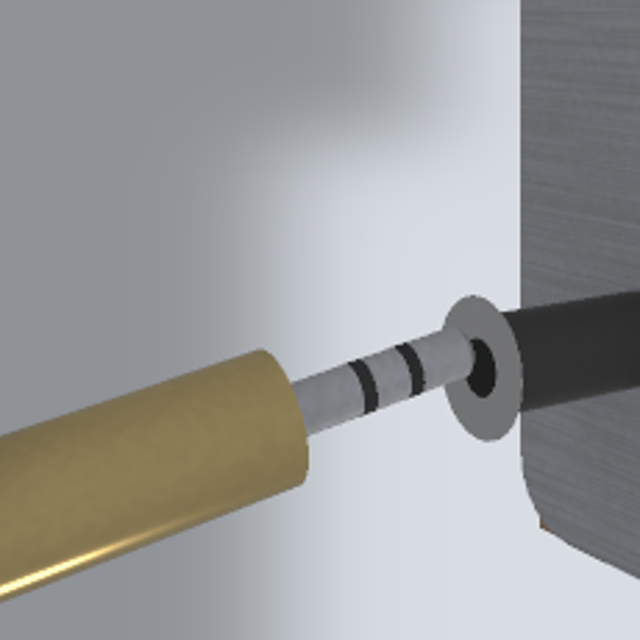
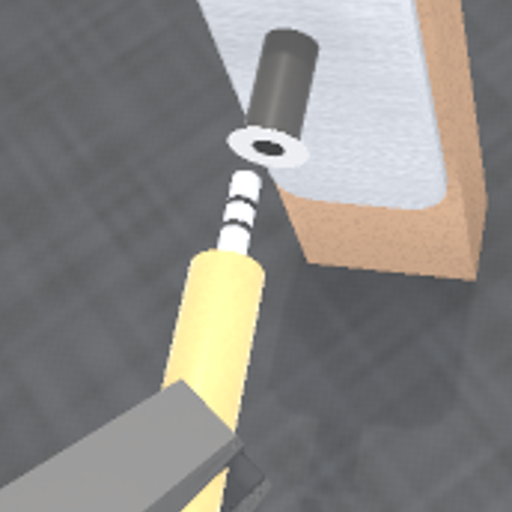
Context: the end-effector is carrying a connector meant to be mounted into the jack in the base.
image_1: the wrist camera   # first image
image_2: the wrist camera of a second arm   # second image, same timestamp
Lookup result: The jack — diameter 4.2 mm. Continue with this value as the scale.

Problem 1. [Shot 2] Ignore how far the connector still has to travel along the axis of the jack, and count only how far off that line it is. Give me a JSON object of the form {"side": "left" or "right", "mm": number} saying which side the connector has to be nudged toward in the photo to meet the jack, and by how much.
{"side": "right", "mm": 1.7}
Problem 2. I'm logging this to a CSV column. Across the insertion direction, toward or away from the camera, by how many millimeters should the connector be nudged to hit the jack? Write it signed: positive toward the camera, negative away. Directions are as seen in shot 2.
2.9
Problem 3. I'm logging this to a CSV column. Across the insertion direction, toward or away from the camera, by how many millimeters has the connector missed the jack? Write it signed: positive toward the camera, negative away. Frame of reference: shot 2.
-2.9
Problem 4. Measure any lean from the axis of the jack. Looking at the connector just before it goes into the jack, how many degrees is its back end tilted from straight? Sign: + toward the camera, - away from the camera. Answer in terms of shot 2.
+11.0°
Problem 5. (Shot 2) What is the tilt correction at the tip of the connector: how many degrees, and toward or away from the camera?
11.0° toward the camera
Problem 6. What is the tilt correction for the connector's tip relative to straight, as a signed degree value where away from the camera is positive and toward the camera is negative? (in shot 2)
-11.0°
